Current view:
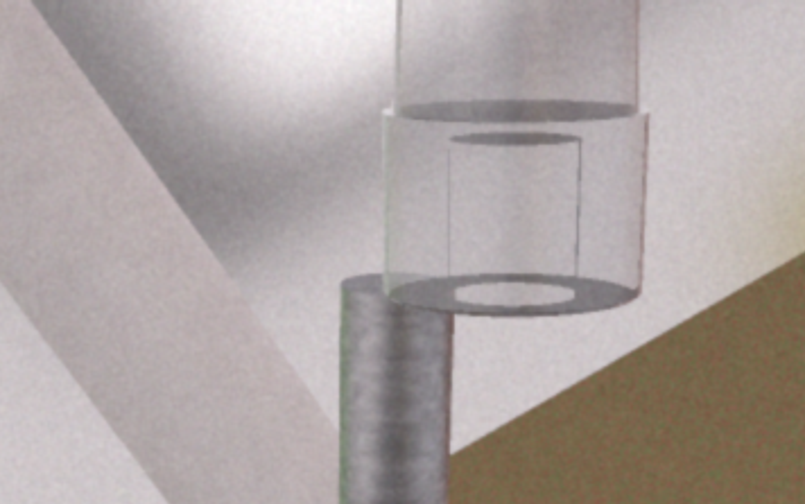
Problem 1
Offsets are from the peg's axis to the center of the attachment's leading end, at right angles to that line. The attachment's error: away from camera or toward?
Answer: Toward the camera.
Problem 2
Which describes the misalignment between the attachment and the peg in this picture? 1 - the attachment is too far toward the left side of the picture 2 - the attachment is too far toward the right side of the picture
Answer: 2
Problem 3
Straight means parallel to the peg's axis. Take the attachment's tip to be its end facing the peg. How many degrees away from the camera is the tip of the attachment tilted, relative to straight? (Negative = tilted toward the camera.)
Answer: -2°
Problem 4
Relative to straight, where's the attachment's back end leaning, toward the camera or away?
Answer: It's leaning away from the camera.
